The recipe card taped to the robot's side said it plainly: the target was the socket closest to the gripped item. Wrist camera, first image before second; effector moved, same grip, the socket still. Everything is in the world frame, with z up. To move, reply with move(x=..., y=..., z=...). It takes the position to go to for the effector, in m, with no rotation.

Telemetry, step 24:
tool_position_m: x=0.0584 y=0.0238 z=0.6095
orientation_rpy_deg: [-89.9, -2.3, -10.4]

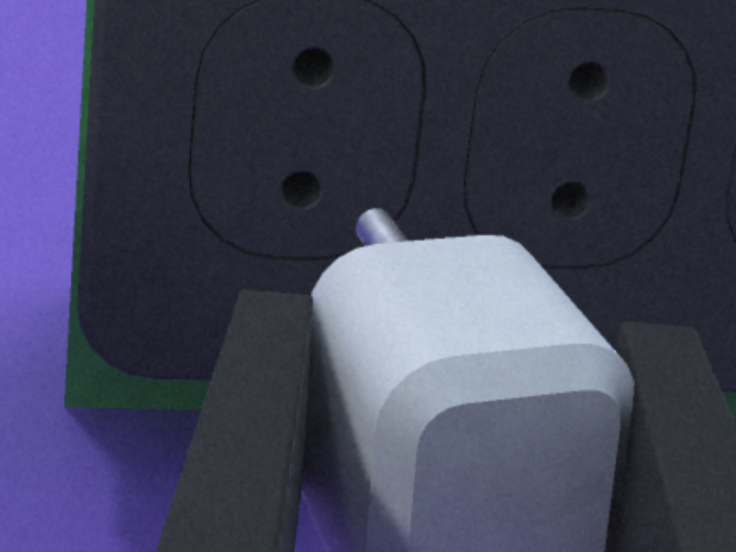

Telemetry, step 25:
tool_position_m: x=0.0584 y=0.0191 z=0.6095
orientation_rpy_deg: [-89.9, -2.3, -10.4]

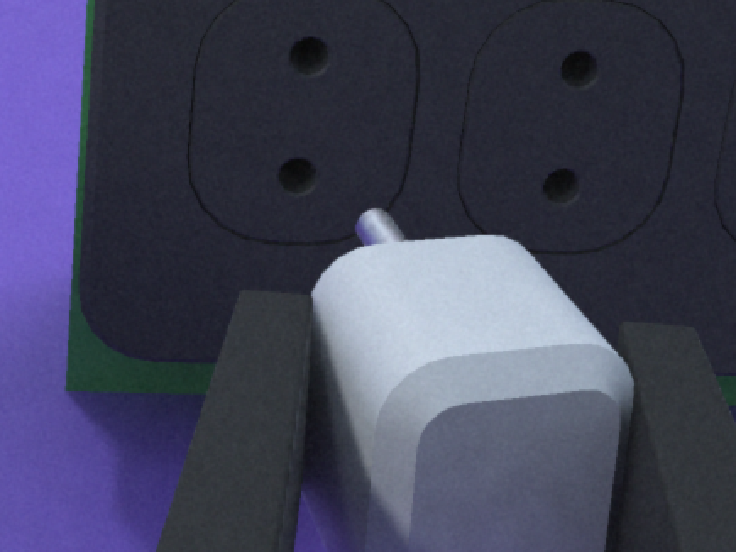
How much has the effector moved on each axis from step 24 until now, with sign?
x=0.0000 y=-0.0047 z=0.0000
